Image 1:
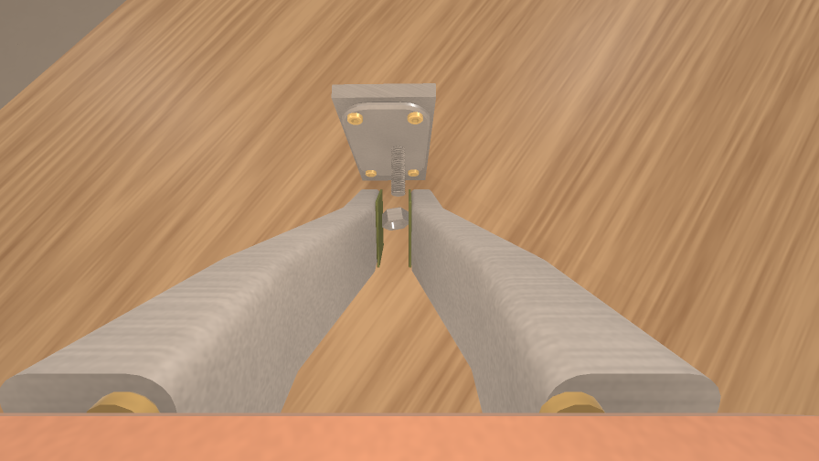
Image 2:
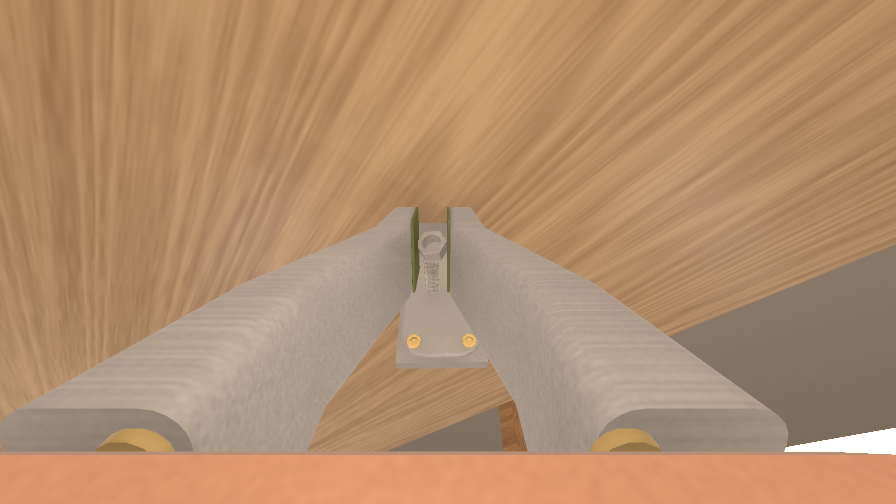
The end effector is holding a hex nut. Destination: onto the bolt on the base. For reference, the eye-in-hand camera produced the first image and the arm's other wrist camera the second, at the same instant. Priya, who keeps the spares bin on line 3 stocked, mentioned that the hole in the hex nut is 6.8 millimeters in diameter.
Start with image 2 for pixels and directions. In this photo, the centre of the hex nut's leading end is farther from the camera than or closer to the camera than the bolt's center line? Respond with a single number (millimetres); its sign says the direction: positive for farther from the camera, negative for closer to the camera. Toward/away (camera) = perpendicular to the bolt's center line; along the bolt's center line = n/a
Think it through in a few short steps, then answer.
Image 2: leading end at (434, 249), bolt at (431, 259)
Image 1: leading end at (394, 213), bolt at (398, 194)
Let g be the gap along the axis, d the offset away from image 2's camera, and s the offset to the right in image 2
s ≈ 1.3 mm
In image 2 it looks 3.3 mm out along the axis: 0.64 g + 0.77 d - 0.01 s = 3.3
In image 1 it looks 7.4 mm out along the axis: 0.95 g + 0.32 d + 0.03 s = 7.4
Solving: g = 8.7 mm, d = -3.0 mm
Answer: -3.0

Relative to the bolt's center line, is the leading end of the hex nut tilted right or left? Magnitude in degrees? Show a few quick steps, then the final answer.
Leading end at (434, 249)
10 mm back along its center line: (428, 234)
If it were straight, that would be at (433, 230)
The difference has a component of 4.8 px left
At about 2.92 px/mm, that's 4.8 / 2.92 = 1.6 mm
Its back end leans asin(1.6 / 10) = 9° that way, so its leading end points right
Answer: 9° right

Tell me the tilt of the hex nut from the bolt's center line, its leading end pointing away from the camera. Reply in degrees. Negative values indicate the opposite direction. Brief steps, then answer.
Leading end at (434, 249)
10 mm back along its center line: (428, 234)
If it were straight, that would be at (433, 230)
The difference has a component of 3.3 px closer to the camera
At about 2.1 px/mm, that's 3.3 / 2.1 = 1.6 mm
Its back end leans asin(1.6 / 10) = 9° that way, so its leading end points farther from the camera
Answer: 9

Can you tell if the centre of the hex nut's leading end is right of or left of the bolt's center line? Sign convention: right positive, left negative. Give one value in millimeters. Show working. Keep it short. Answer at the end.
Leading end at (434, 249), bolt at (431, 259)
Gap along the axis ≈ 8.8 mm
Pushed straight on, it lands at (434, 264)
Its miss has a component of 3.4 px right
Scale that way ≈ 2.59 px/mm
Offset = 3.4 / 2.59 = 1.3 mm
Answer: 1.3
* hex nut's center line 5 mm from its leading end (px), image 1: (396, 224)
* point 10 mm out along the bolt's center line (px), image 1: (398, 218)
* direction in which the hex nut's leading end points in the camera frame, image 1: [-0.16, -0.90, 0.40]
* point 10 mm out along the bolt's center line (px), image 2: (430, 241)
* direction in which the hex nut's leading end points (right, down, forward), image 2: [0.16, 0.53, 0.83]
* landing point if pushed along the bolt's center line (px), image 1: (394, 192)

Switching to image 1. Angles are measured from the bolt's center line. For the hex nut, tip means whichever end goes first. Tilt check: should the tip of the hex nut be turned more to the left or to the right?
right

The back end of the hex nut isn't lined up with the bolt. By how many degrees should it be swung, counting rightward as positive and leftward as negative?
-9°
